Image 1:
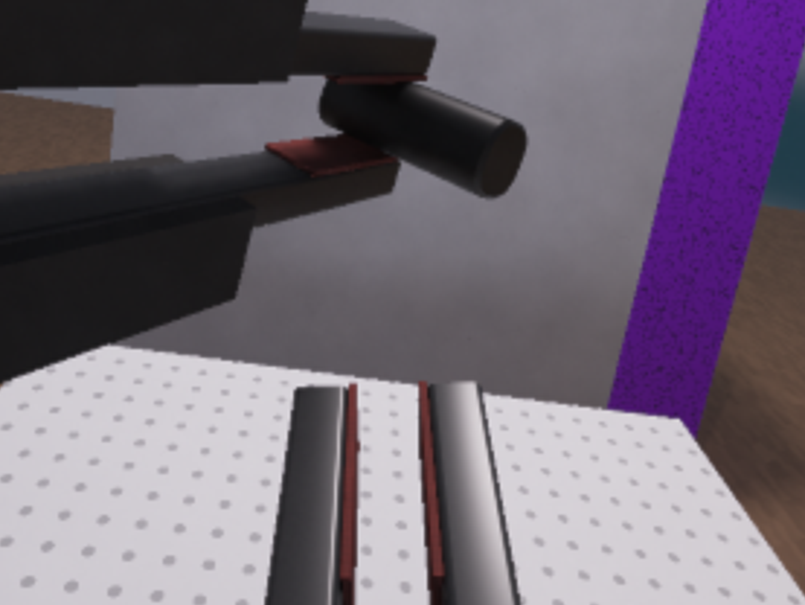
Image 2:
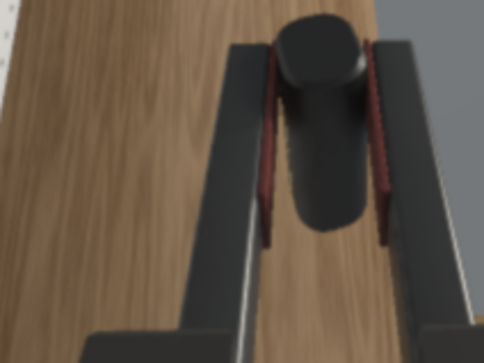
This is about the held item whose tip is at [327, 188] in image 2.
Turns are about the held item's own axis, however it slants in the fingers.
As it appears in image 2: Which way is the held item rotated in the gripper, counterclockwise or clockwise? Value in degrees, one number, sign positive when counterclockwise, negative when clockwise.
+15
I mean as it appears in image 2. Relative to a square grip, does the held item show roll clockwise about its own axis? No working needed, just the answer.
no
